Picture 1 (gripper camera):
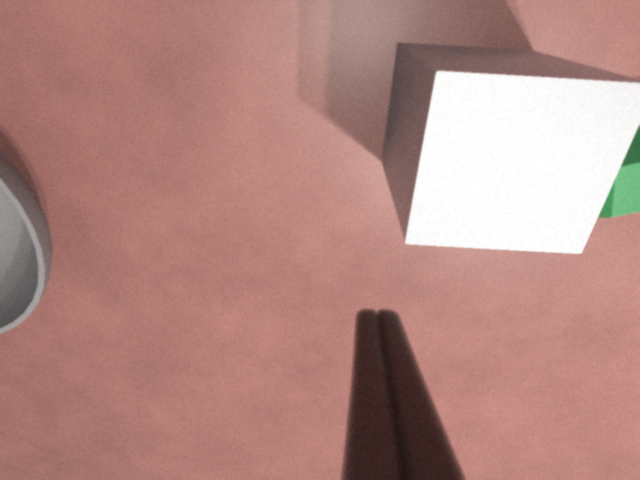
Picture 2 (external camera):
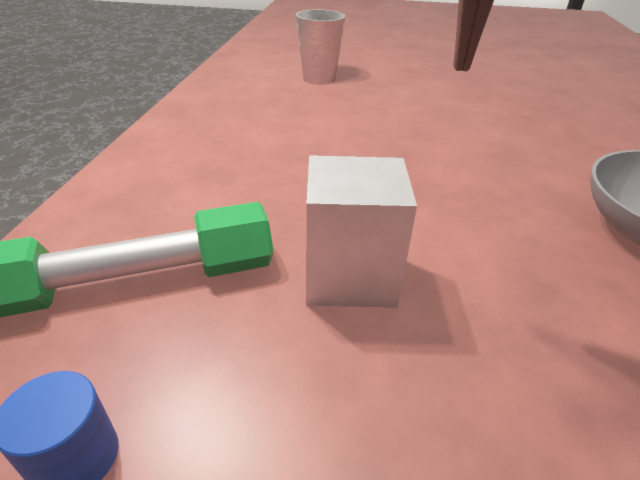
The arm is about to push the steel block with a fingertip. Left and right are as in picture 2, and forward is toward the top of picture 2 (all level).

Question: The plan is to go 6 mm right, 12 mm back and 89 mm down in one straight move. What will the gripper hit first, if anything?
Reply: Nothing
